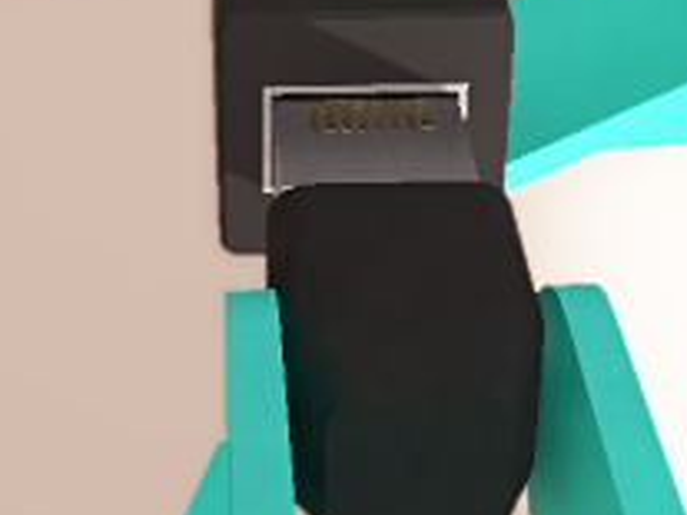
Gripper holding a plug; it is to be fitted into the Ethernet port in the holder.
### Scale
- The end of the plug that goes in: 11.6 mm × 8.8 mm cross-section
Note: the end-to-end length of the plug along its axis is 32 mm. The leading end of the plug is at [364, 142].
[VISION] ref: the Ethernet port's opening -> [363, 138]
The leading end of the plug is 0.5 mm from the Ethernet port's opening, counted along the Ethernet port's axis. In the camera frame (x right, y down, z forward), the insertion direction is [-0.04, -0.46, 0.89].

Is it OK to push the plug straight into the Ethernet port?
Yes. It's lined up and straight, so push it straight in.

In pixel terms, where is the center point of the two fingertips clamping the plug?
[398, 364]

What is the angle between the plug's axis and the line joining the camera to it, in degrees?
31 degrees

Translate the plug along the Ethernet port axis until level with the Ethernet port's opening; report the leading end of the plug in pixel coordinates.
[363, 138]

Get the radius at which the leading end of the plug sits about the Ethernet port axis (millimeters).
0.0 mm
